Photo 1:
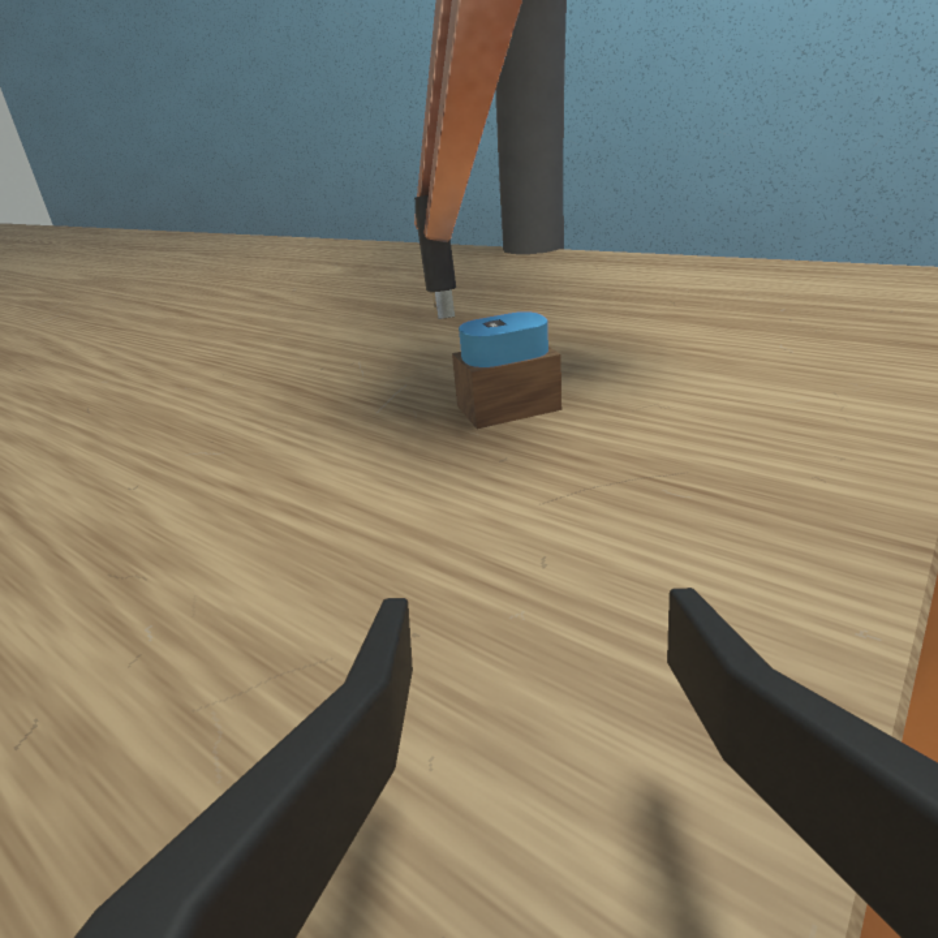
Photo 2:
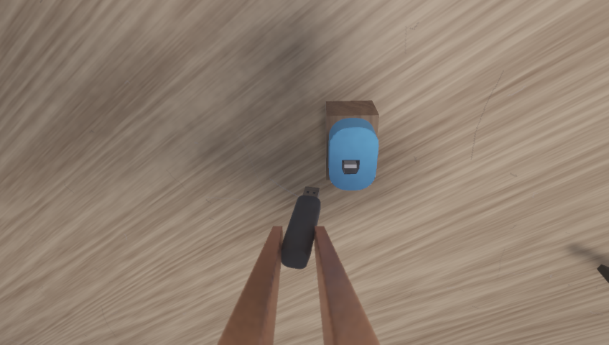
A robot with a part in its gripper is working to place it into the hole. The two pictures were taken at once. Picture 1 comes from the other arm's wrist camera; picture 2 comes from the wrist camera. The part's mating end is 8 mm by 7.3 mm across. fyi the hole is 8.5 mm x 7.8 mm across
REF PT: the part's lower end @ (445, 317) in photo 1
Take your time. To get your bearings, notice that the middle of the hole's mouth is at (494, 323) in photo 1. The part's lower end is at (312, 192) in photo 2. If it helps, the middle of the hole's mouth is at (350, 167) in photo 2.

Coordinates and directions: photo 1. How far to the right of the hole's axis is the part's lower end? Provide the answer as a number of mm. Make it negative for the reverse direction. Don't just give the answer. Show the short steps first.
Tip at (445, 317), hole at (494, 323)
Gap along the axis ≈ 0.6 mm
Pushed straight in, it lands at (445, 318)
Its miss has a component of 48.3 px to the left
Scale that way ≈ 2.28 px/mm
Offset = 48.3 / 2.28 = 21.2 mm
So: -21.2

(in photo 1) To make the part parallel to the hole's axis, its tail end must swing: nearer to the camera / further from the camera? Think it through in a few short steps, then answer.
If it were straight, the part would be seen about 74° from end-on
It's seen about 82° from end-on
Its tail end leans 82 - 74 = 8° further from the camera, so its tip points nearer to the camera
So: nearer

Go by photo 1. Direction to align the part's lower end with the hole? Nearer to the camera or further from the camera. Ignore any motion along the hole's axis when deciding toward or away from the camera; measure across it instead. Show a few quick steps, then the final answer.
Photo 1: tip at (445, 317), hole at (494, 323)
Photo 2: tip at (312, 192), hole at (350, 167)
Let g be the gap along the axis, d the offset away from photo 1's camera, and s the offset to the right in photo 1
s ≈ -21.2 mm
In photo 1 it looks 4.6 mm out along the axis: 0.96 g + 0.28 d + 0.01 s = 4.6
In photo 2 it looks -23.2 mm across the axis (right is positive): -0.88 d + 0.47 s = -23.2
Solving: g = 0.6 mm, d = 15.0 mm
So: nearer
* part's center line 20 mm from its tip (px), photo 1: (438, 271)
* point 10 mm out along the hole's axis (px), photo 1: (492, 300)
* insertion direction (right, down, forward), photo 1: [0.09, 0.87, 0.48]
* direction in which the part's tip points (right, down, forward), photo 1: [0.12, 0.92, 0.37]
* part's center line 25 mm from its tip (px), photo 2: (304, 220)
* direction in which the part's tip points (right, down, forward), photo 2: [0.19, -0.49, 0.85]
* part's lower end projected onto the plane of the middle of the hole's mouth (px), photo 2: (312, 191)

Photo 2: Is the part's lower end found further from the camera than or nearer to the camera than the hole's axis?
further

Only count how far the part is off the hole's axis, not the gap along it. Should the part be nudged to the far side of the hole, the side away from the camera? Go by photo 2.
No
